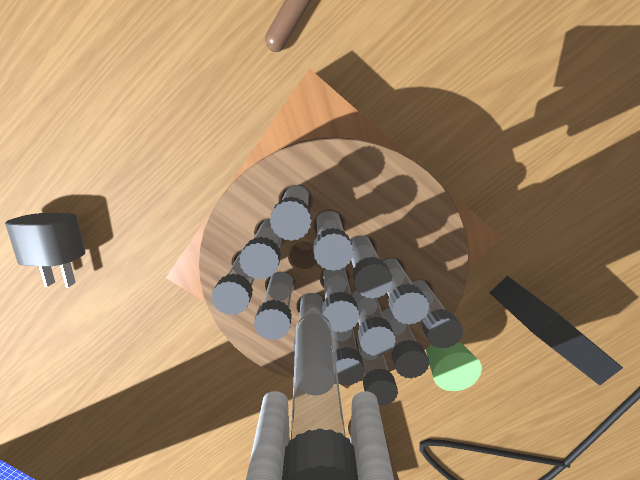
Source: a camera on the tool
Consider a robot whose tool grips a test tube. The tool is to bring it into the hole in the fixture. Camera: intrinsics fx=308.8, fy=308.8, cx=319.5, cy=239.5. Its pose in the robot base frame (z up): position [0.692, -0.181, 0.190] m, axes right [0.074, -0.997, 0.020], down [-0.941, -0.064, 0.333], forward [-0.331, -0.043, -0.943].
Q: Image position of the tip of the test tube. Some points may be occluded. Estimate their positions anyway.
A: (312, 311)
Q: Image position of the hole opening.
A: (304, 256)
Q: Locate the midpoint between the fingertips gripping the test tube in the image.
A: (320, 422)
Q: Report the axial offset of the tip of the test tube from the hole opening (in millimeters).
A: 40.8 mm
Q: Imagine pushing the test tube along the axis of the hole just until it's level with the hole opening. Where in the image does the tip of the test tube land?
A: (313, 264)
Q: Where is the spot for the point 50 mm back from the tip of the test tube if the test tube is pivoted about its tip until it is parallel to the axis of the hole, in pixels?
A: (312, 443)
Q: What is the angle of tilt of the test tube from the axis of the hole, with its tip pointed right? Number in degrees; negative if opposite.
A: -1
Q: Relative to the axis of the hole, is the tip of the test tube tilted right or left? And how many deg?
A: left, 1 deg
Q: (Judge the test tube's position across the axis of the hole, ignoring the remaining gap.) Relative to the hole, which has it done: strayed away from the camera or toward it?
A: away
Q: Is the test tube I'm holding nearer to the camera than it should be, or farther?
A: It's farther than it should be.
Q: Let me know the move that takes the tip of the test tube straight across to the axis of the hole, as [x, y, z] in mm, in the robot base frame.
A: [4.0, 4.5, 0.0]
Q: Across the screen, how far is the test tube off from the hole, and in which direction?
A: 4.4 mm to the right
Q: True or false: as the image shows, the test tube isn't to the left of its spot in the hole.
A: True
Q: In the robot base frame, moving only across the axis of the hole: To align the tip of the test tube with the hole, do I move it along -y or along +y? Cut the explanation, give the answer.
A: +y
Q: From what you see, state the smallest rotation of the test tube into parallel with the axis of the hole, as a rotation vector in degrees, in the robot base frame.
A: [-1, 0, 0]
